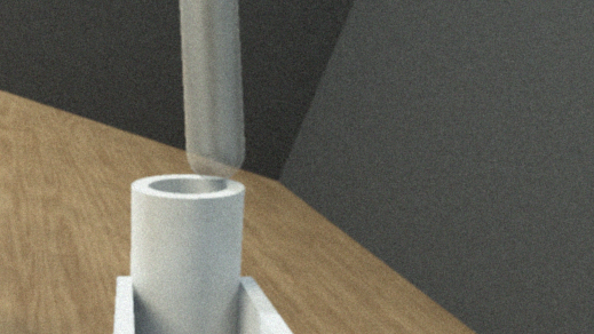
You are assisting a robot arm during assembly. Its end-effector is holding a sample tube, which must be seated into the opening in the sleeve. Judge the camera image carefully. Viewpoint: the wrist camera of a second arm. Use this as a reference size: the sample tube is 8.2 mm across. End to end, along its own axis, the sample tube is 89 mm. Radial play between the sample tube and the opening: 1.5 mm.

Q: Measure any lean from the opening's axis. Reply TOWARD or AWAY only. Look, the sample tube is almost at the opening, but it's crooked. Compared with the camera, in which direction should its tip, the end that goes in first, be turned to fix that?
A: AWAY

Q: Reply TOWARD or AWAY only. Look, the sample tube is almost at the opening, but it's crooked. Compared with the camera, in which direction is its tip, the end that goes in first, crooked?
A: TOWARD

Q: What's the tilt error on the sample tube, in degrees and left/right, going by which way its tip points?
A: 4.5° right

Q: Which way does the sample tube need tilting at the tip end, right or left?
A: Left

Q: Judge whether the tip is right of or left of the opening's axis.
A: right

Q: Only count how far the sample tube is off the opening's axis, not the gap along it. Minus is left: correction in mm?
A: -4.1 mm

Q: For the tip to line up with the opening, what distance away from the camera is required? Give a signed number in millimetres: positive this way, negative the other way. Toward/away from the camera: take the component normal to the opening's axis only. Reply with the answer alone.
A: -2.2

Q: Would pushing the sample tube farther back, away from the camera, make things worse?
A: Yes
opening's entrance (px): [187, 185]
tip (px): [217, 180]
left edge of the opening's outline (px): [147, 184]
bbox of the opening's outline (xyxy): [147, 178, 227, 194]
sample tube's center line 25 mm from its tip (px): [209, 8]
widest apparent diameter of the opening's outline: 80 px
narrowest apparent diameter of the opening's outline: 16 px
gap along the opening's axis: 0.4 mm
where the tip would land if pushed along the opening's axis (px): [216, 183]
